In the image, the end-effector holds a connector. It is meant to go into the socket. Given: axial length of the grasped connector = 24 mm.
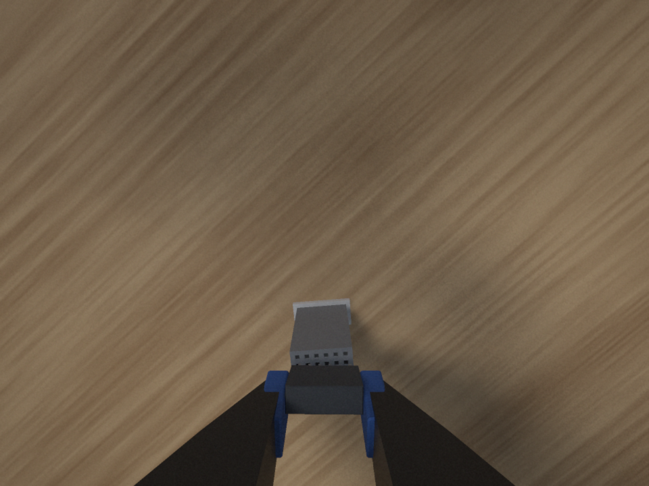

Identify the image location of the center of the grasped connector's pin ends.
(325, 370)
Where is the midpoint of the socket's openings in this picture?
(321, 360)
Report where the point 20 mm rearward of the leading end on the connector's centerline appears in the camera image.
(324, 394)
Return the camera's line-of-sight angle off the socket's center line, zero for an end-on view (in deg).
33°
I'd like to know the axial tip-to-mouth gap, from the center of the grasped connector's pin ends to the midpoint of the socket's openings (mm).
5.2 mm
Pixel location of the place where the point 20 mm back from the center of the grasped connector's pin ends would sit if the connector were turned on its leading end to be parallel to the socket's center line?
(325, 411)
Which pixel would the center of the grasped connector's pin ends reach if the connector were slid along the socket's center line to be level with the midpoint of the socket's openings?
(325, 361)
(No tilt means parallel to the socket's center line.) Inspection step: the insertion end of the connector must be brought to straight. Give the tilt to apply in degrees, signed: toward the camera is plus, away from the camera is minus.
15°
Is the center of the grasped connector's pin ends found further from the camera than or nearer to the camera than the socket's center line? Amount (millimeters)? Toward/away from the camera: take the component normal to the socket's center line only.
Further, 0.7 mm
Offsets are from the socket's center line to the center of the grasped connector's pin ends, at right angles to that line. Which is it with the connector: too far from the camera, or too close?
Too far from the camera, 0.7 mm.
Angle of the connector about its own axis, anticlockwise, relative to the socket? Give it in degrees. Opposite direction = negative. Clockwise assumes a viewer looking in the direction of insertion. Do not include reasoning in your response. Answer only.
-5
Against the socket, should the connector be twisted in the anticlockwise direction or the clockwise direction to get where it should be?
anticlockwise
